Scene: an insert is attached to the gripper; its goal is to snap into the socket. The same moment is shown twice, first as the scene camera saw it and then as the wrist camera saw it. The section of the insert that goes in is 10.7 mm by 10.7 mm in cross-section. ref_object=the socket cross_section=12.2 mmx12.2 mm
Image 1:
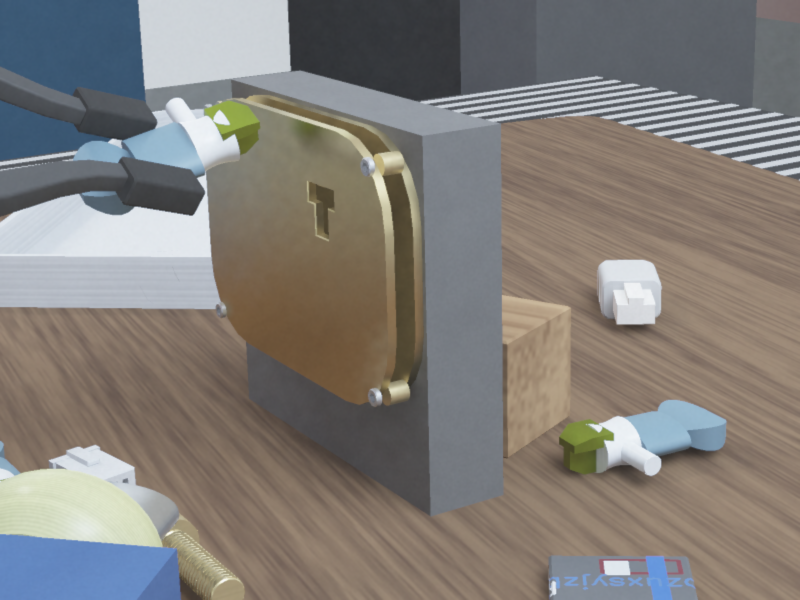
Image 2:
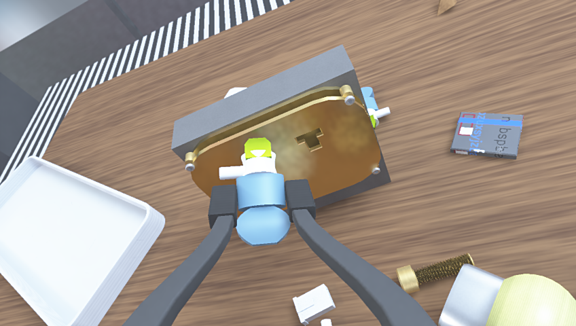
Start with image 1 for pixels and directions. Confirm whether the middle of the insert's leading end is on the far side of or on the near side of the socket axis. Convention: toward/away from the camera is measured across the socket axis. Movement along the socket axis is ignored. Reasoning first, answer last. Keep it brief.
Image 1: tip at [255, 125], socket at [321, 212]
Image 2: tip at [257, 142], socket at [311, 141]
Let g be the gap along the axis, d the offset away from image 1's camera, and s the offset downward in image 1
s ≈ -22.5 mm
In image 1 it looks 11.8 mm out along the axis: 0.88 g + 0.47 d + 0.02 s = 11.8
In image 2 it looks -22.8 mm across the axis (right is positive): -0.91 d + 0.41 s = -22.8
Solving: g = 6.0 mm, d = 14.9 mm
Answer: far side
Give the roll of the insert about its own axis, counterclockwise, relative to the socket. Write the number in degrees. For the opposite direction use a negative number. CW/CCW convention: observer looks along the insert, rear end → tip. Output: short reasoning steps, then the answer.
Across its tip, its midline runs from [253, 113] to [256, 136]
Matched to the socket, that would run from [251, 111] to [258, 138]
So it's rolled about 24° clockwise
Answer: -24
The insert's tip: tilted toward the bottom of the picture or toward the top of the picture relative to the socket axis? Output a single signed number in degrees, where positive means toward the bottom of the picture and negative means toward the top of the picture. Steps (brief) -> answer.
Tip at [255, 125]
20 mm back along its center line: [176, 152]
If it were straight, that would be at [177, 136]
The difference has a component of 16.0 px toward the bottom of the picture
At about 4.34 px/mm, that's 16.0 / 4.34 = 3.7 mm
Its rear end leans asin(3.7 / 20) = 11° that way, so its tip points toward the top of the picture
Answer: -11
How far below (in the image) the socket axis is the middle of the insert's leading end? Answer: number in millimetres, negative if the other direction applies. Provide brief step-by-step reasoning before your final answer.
Tip at [255, 125], socket at [321, 212]
Gap along the axis ≈ 5.9 mm
Pushed straight in, it lands at [277, 122]
Its miss has a component of 95.9 px toward the top of the picture
Scale that way ≈ 4.27 px/mm
Offset = 95.9 / 4.27 = 22.5 mm
Answer: -22.5
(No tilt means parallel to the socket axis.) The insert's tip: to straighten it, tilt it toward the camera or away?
Away, by 11°.
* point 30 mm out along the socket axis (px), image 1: [203, 232]
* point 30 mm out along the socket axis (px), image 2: [325, 191]
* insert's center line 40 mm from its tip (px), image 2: [264, 232]
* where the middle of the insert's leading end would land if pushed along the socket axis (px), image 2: [256, 133]
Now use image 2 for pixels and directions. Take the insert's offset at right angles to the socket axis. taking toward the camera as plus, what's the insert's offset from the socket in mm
+12.0 mm
